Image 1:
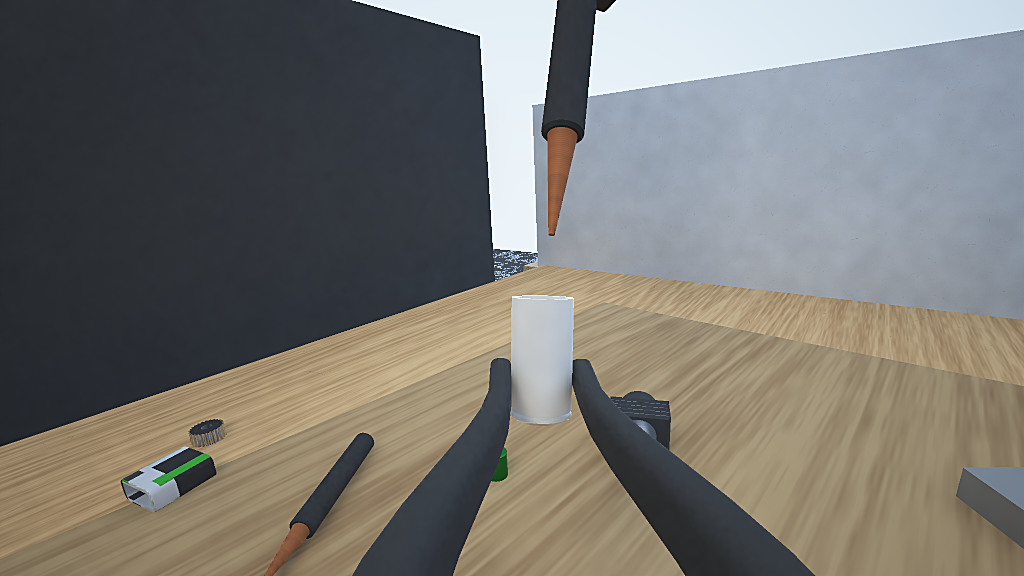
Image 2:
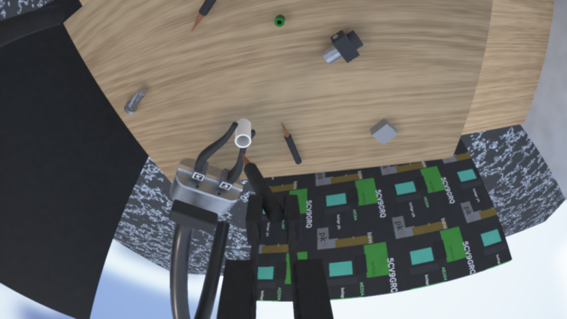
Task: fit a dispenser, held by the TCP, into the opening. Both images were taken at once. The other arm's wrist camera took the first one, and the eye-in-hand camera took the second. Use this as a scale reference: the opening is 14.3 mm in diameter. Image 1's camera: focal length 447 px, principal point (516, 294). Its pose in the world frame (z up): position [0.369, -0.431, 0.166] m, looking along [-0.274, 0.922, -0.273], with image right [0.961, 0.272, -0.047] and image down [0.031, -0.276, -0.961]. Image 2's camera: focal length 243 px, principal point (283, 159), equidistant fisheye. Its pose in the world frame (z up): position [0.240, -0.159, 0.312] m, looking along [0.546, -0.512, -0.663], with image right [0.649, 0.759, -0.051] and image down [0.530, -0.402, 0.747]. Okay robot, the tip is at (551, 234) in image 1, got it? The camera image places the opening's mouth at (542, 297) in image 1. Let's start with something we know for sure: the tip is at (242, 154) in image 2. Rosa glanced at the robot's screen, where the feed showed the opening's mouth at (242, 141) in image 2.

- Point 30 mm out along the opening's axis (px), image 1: (544, 189)
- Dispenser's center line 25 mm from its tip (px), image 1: (560, 153)
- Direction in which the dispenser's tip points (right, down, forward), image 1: [-0.12, 0.96, -0.25]
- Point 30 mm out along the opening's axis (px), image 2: (242, 159)
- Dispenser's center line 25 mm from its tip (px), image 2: (248, 165)
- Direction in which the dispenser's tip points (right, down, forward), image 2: [-0.37, -0.43, 0.82]
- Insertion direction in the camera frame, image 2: [-0.12, -0.64, 0.76]
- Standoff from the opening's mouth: 1.7 cm
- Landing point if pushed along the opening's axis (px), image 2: (242, 144)
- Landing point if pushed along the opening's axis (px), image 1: (550, 298)
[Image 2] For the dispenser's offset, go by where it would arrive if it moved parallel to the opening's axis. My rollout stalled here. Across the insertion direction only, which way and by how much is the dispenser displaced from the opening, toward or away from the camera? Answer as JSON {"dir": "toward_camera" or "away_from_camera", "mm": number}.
{"dir": "away_from_camera", "mm": 4}
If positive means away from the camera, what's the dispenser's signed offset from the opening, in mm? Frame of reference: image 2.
+4 mm
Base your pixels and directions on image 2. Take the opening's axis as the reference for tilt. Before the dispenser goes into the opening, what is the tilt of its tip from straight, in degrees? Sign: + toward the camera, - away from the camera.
-13°
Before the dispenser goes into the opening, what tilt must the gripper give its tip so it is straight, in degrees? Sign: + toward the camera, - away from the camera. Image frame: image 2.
+13°
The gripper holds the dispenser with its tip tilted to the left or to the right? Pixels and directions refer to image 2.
The tip is tilted to the left.
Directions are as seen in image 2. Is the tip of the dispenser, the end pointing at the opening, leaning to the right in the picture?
No
